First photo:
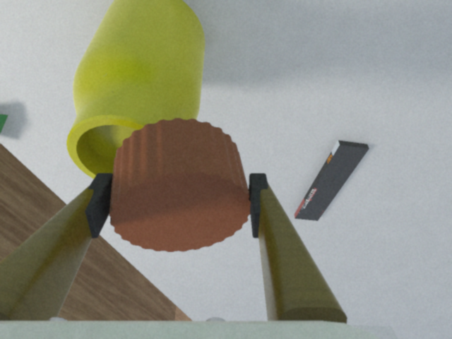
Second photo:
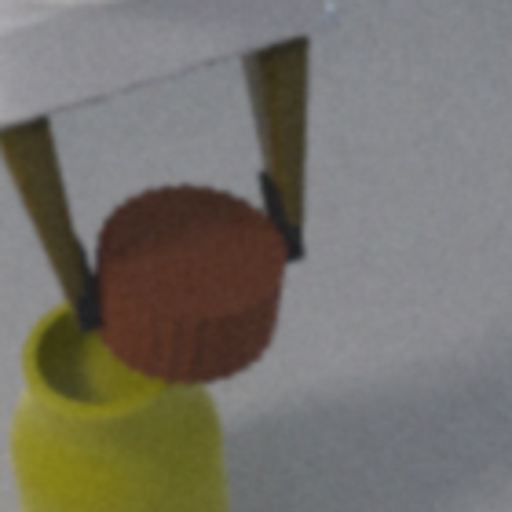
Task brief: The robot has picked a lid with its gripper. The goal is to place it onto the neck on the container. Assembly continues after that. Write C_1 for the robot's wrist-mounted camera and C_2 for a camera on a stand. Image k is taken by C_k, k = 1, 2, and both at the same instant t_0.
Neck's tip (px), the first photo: [122, 158]
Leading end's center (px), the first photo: [179, 165]
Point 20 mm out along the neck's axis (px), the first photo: [113, 191]
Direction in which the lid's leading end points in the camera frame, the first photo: [-0.15, -0.75, 0.65]
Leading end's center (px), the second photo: [184, 315]
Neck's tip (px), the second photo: [102, 351]
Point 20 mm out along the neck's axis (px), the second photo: [96, 309]
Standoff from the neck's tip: 5 mm
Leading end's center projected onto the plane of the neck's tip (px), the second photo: [185, 324]
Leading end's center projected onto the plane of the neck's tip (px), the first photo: [179, 158]
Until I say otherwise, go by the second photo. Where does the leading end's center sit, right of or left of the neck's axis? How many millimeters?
Right, 26 mm
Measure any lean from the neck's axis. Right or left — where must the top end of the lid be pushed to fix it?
It must be pushed to the left.
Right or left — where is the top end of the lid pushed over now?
It is pushed over to the right.
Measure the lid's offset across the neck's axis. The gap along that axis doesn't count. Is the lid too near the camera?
No
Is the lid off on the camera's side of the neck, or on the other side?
the other side
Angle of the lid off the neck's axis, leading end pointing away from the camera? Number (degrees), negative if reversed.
-2
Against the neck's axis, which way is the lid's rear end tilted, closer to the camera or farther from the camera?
Farther
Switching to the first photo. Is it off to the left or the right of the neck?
right
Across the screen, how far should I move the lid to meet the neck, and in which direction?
26 mm to the left
